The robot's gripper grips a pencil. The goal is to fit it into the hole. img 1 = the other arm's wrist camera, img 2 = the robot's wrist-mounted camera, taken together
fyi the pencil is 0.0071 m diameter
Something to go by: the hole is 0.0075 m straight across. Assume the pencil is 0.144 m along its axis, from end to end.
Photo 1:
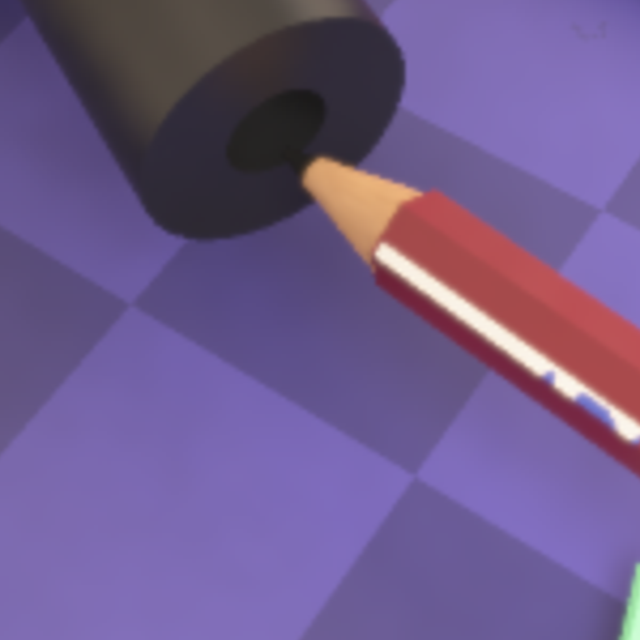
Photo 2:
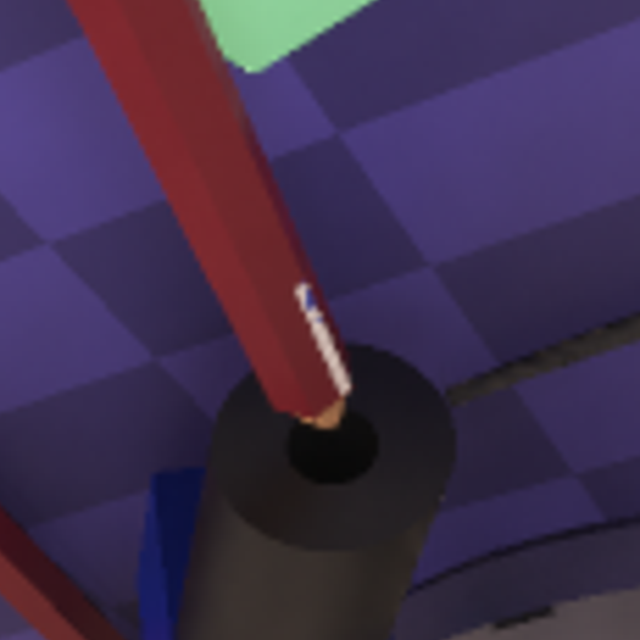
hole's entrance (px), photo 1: (276, 131)
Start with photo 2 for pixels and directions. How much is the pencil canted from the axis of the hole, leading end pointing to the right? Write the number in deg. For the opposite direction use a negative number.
+15
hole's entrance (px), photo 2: (332, 445)
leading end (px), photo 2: (332, 428)
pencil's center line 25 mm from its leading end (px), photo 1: (574, 356)
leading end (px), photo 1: (286, 152)
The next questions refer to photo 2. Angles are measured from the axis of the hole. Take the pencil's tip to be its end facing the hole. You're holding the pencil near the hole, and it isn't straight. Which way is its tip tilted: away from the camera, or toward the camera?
away
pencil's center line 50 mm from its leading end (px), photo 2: (210, 163)
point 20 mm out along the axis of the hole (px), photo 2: (366, 325)
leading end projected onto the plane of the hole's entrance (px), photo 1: (278, 140)
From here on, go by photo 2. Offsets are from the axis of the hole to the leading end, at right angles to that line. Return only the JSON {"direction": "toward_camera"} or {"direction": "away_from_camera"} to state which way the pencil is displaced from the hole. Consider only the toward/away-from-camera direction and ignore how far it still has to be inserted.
{"direction": "away_from_camera"}
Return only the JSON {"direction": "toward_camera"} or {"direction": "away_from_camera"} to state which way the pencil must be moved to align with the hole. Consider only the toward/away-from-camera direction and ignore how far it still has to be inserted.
{"direction": "toward_camera"}
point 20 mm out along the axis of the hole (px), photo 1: (429, 356)
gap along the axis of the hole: 1.2 mm
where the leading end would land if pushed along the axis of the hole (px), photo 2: (331, 435)
